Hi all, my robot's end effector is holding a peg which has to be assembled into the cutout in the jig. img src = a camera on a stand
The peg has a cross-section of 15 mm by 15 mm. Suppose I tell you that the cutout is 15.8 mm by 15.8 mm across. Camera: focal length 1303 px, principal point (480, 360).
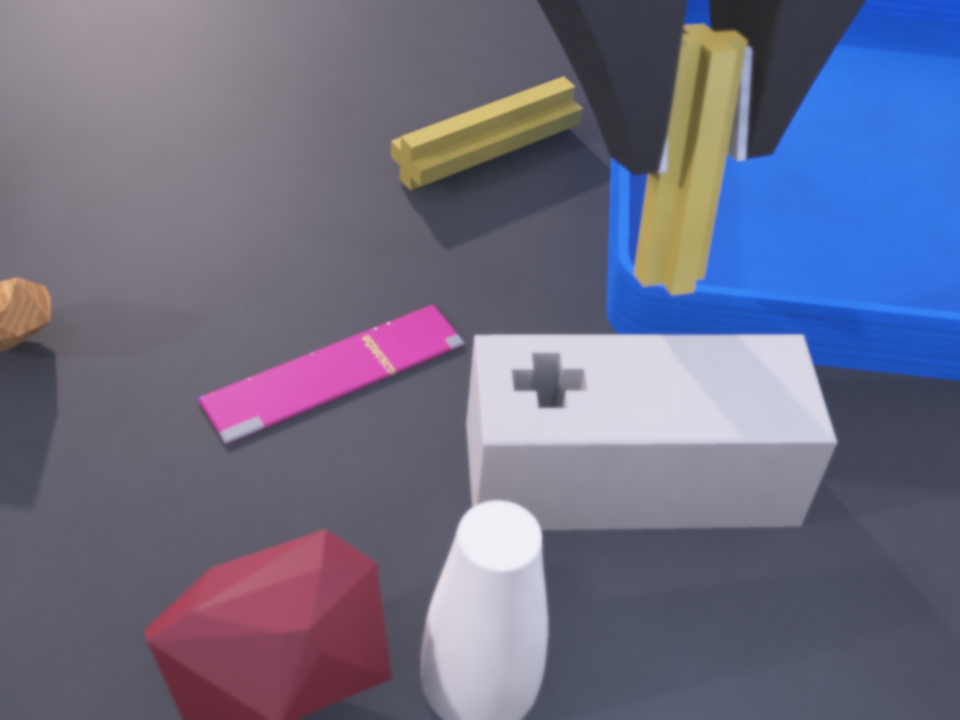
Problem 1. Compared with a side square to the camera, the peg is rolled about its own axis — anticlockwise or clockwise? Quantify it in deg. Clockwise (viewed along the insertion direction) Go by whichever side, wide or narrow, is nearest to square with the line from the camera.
29° anticlockwise

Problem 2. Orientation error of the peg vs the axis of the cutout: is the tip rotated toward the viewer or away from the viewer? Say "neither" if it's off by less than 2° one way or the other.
Toward

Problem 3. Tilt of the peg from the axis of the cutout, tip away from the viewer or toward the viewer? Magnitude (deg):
12° toward

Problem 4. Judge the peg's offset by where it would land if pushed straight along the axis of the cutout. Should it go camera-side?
Yes.

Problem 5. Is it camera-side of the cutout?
No.

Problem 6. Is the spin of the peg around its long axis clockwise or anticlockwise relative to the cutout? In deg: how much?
13° anticlockwise

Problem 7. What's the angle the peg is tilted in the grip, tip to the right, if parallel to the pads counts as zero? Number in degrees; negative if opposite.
-3

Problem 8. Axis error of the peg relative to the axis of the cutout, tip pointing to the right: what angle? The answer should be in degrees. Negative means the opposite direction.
3
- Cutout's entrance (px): (549, 379)
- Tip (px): (668, 276)
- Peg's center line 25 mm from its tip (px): (685, 176)
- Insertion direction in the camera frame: [-0.07, 0.67, 0.74]
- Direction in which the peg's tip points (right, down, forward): [-0.06, 0.82, 0.57]
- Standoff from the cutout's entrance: 6 mm
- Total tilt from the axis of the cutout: 13°
